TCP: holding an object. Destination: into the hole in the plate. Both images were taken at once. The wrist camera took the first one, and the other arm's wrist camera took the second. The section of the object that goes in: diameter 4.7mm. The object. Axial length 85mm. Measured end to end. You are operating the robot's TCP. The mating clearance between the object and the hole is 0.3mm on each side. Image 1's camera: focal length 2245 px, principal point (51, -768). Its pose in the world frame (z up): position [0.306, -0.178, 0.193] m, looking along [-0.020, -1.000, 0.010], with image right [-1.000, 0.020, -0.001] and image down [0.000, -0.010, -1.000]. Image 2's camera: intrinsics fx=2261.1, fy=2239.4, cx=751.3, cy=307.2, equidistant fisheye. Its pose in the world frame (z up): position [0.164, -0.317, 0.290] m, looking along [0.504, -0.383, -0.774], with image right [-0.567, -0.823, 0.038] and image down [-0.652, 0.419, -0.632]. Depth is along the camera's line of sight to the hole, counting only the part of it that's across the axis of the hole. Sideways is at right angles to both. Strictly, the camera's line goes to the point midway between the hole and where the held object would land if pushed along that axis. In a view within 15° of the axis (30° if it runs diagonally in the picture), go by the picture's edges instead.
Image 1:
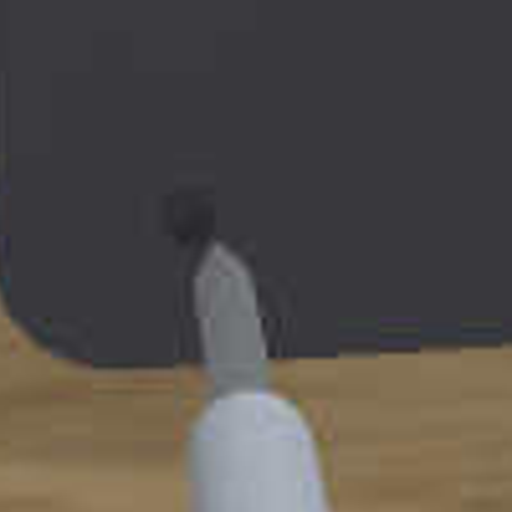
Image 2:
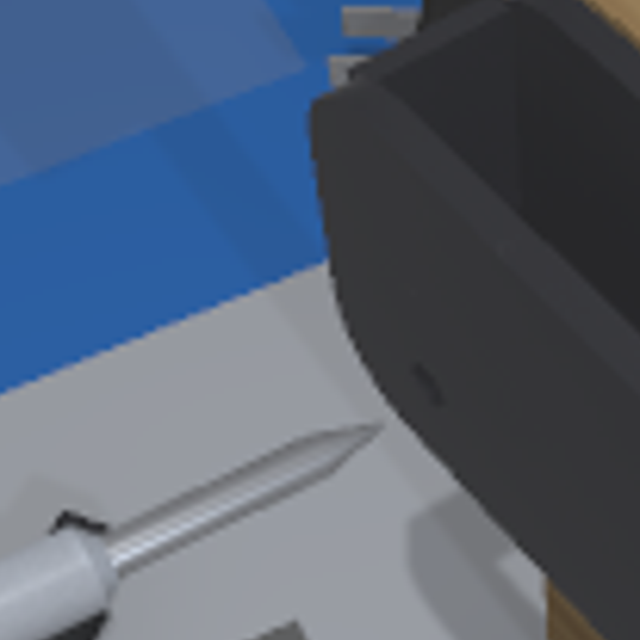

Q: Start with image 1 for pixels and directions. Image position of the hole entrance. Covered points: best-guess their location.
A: (188, 217)

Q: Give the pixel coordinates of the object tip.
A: (217, 246)

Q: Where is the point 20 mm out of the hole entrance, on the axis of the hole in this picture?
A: (235, 326)

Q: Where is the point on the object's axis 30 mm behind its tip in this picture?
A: (248, 438)

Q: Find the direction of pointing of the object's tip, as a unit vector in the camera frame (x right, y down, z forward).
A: [0.00, 0.00, 1.00]

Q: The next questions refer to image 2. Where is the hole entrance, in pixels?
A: (428, 386)

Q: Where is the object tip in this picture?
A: (381, 425)

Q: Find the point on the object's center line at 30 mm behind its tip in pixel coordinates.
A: (110, 556)

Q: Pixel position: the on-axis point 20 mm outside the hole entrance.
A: (263, 487)

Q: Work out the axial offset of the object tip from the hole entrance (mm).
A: 6.6 mm

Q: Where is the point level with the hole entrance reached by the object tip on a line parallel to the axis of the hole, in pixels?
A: (435, 392)

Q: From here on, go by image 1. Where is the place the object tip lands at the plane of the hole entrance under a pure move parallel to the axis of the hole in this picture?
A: (202, 213)

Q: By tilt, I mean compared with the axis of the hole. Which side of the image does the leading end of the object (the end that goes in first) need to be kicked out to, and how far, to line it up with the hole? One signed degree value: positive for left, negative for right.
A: 7°
